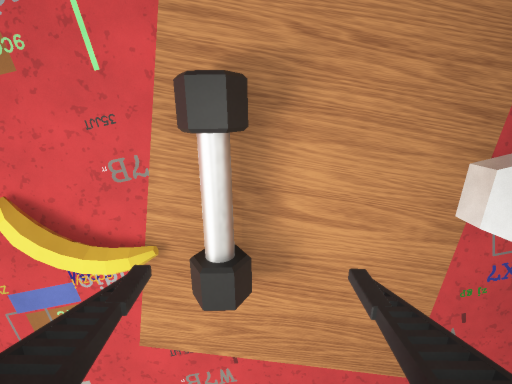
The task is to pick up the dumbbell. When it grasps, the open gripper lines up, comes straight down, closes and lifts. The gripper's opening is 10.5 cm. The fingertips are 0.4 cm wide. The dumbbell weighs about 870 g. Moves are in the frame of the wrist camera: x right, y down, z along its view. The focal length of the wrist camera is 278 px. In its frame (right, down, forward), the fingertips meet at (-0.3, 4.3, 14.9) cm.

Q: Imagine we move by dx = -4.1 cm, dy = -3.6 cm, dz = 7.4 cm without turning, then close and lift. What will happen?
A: It's held firmly, and lifts cleanly.

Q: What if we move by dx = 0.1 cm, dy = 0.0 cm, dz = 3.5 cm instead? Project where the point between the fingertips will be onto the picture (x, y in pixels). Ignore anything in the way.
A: (253, 257)

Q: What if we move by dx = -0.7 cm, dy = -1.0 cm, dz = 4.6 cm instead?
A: (241, 238)

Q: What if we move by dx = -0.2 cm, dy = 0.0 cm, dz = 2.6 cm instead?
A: (248, 260)

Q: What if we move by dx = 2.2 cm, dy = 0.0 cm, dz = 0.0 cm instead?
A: (291, 272)

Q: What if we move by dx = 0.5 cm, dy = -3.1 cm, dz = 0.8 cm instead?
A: (260, 213)

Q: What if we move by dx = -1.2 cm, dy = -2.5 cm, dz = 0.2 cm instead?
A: (229, 224)

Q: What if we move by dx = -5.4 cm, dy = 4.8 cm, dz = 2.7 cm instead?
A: (166, 335)
